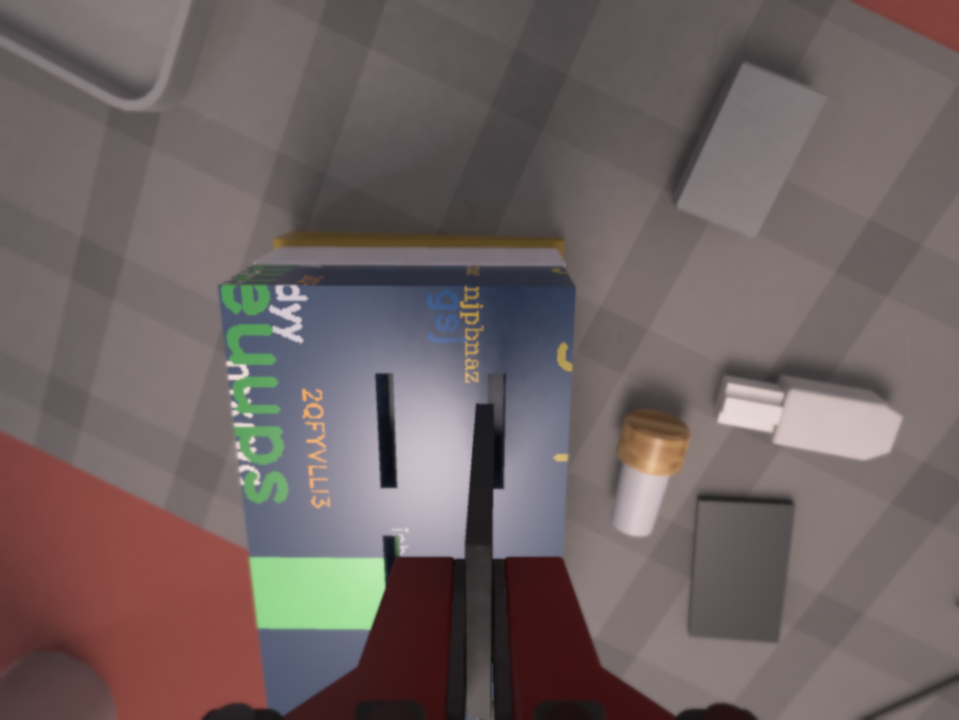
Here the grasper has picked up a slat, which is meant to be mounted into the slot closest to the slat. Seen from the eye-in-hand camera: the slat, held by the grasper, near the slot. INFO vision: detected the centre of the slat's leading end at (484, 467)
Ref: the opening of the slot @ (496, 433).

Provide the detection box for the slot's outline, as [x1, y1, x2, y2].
[486, 373, 506, 489]
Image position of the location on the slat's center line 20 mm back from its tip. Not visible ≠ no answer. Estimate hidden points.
(482, 520)
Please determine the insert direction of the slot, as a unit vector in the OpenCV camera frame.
[0.01, -0.31, 0.95]
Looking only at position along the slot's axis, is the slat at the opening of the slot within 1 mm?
no
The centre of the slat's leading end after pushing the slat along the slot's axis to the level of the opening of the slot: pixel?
(484, 435)
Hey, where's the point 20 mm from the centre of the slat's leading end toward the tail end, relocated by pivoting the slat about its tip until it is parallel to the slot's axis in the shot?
(484, 521)
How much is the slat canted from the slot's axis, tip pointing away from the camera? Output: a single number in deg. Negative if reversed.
+1
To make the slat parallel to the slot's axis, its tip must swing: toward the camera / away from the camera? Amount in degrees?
1° toward
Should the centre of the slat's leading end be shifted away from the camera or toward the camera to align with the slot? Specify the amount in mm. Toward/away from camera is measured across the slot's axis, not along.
0.4 mm toward
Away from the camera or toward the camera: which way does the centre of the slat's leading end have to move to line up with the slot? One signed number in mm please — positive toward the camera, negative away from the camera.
+0.4
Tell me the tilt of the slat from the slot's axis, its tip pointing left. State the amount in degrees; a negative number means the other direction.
-1
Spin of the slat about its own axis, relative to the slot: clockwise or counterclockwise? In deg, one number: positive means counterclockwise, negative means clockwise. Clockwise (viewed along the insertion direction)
0
